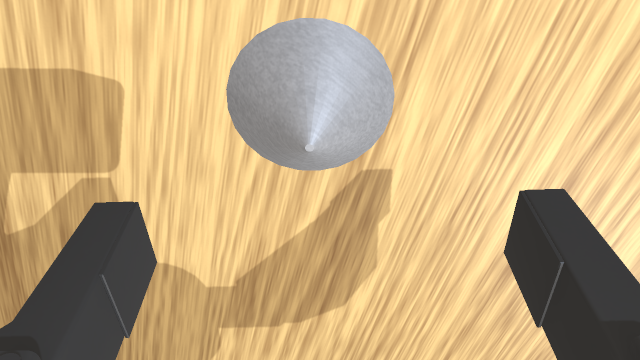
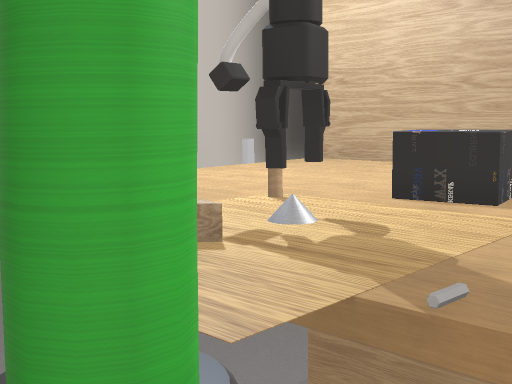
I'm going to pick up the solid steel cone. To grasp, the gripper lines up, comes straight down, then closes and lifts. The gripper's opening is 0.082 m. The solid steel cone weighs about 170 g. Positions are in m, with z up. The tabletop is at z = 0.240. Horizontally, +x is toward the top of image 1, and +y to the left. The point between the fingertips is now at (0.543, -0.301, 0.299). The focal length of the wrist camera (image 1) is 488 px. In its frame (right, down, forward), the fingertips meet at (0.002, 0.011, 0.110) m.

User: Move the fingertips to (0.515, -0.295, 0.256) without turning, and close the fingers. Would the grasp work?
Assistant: No

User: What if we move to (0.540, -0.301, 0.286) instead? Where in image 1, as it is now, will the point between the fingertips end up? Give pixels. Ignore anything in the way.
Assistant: (327, 199)

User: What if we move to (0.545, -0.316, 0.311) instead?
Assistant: (399, 258)

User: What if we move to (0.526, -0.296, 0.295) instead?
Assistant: (307, 266)

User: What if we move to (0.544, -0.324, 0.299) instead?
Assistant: (427, 223)

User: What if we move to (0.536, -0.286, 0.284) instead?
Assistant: (267, 210)

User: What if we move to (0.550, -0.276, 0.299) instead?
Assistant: (210, 203)

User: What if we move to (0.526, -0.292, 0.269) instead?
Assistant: (294, 202)
